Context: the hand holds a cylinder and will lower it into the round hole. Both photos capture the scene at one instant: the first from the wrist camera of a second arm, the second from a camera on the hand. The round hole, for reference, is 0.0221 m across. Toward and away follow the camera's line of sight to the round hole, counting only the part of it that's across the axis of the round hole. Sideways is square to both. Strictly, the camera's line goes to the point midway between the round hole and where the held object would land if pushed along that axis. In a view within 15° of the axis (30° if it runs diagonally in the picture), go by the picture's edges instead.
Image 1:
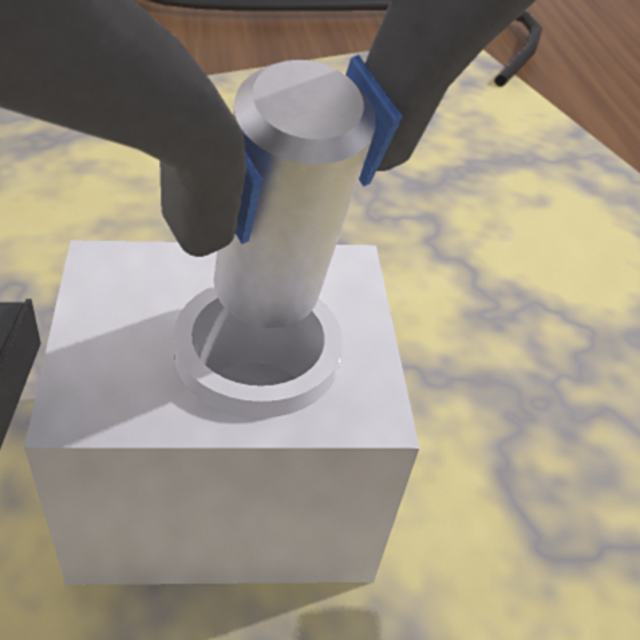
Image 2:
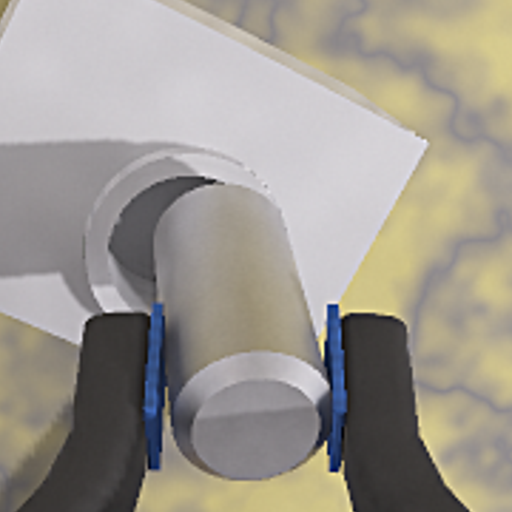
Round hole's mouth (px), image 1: [258, 334]
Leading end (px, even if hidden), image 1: [265, 289]
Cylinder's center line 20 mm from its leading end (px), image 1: [283, 211]
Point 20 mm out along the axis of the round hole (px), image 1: [264, 241]
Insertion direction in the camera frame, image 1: [-0.05, 0.70, 0.71]
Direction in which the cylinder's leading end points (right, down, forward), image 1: [-0.12, 0.52, 0.84]
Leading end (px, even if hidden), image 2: [218, 235]
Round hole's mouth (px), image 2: [188, 253]
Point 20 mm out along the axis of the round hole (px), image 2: [207, 303]
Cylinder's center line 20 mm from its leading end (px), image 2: [234, 319]
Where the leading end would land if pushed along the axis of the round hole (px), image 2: [213, 223]
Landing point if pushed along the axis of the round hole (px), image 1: [264, 312]
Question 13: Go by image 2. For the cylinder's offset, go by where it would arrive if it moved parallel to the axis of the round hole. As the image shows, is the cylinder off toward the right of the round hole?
Yes
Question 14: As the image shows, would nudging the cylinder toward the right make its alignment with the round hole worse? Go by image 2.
Yes
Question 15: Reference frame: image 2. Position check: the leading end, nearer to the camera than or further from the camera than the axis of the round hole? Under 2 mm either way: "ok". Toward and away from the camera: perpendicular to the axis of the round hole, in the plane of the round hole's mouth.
Nearer
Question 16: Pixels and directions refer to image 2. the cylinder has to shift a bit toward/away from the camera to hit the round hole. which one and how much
away, 2.5 mm
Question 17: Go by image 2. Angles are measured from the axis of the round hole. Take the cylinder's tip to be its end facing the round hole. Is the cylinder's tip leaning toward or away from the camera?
It's leaning toward the camera.
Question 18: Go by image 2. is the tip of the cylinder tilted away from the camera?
no
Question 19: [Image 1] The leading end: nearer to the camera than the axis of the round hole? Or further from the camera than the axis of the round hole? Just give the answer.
Further
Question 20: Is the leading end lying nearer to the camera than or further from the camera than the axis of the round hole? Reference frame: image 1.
Further
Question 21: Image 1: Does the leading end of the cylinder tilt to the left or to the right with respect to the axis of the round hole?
Left
